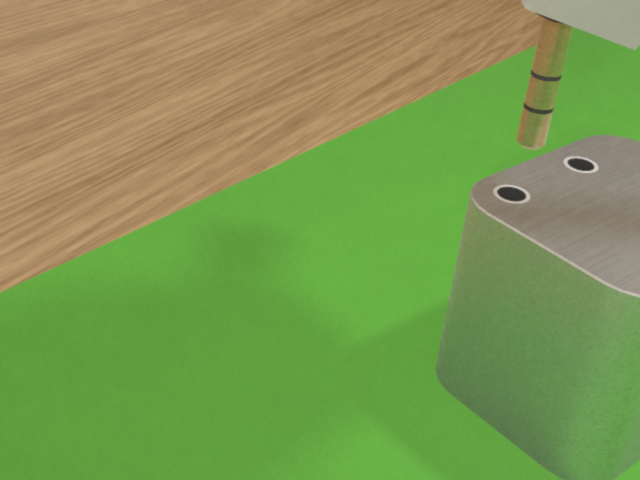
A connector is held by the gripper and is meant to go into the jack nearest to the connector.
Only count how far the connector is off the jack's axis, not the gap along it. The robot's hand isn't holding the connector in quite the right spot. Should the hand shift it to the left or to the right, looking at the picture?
It should shift it to the left.
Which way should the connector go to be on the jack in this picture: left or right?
left
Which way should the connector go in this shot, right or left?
It should go left.
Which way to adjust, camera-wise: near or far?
Near.
